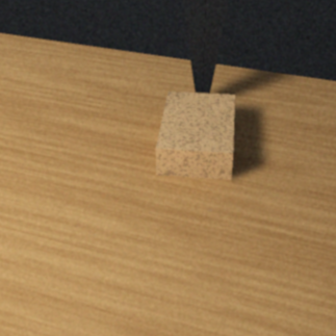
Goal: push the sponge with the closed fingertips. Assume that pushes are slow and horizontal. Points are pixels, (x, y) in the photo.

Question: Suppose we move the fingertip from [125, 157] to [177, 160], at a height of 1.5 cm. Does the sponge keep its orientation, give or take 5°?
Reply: No.
